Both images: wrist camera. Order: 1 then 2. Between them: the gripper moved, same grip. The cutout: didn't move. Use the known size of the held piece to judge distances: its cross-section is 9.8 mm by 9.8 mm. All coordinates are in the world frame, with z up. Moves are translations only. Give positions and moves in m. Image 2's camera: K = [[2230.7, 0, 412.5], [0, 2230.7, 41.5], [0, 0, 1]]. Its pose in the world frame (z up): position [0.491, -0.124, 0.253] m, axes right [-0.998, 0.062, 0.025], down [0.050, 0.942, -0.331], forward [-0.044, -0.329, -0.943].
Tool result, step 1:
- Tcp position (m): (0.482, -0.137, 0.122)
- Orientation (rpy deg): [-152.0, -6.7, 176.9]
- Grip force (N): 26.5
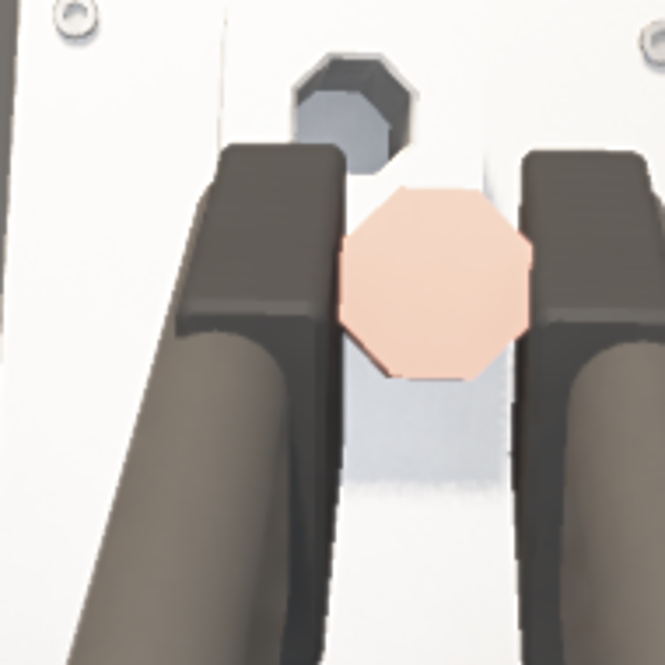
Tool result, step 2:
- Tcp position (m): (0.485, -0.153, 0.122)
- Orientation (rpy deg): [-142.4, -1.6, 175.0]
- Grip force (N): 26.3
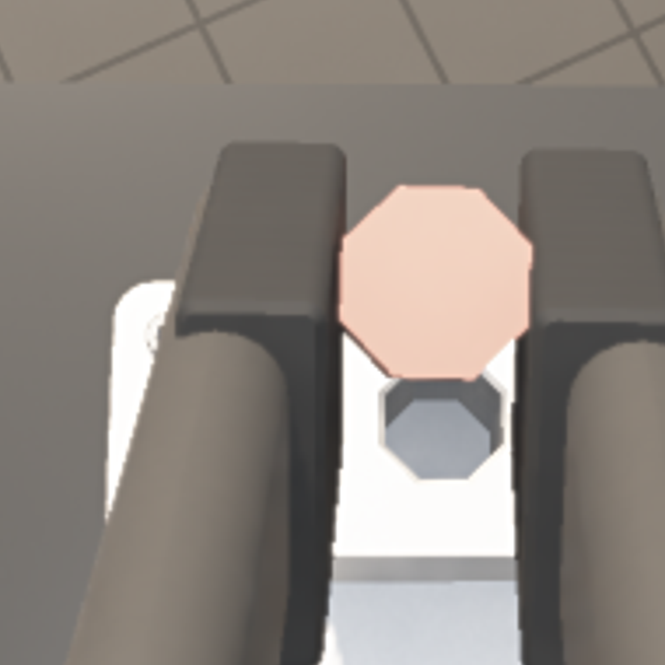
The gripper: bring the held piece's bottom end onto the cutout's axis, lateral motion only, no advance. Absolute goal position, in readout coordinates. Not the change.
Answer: (0.482, -0.151, 0.122)
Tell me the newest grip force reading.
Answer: 26.3 N
